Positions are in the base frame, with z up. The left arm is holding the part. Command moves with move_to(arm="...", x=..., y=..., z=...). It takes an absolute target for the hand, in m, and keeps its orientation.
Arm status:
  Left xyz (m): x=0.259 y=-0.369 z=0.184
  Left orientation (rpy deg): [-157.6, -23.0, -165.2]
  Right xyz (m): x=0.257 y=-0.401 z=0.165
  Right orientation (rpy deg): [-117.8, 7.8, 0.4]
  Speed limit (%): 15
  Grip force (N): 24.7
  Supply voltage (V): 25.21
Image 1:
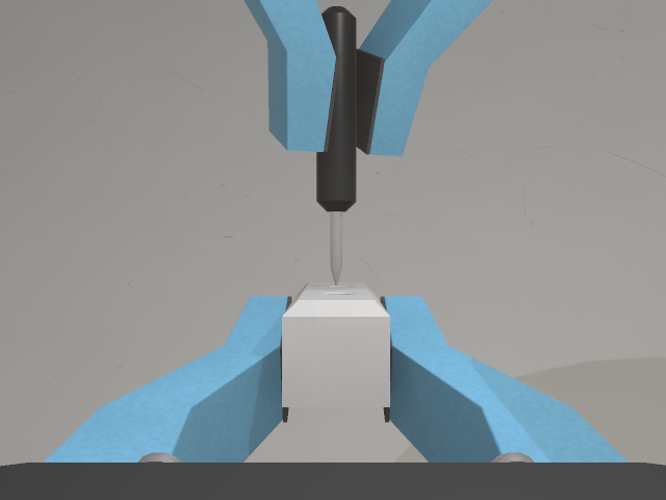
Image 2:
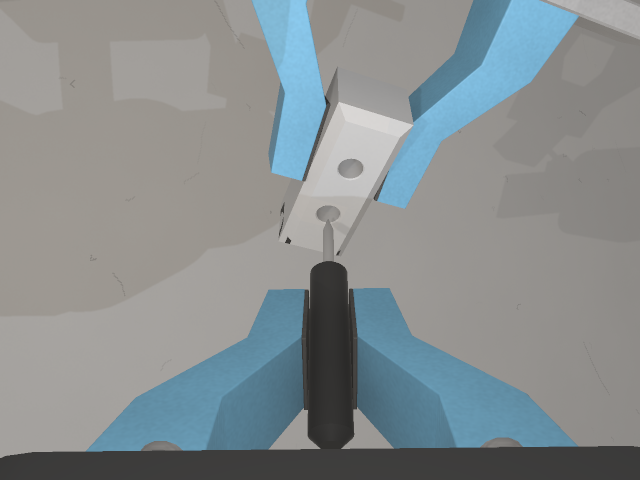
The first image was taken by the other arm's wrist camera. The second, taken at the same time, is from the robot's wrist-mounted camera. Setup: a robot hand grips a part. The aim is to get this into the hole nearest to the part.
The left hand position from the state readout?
x=0.259 y=-0.369 z=0.184
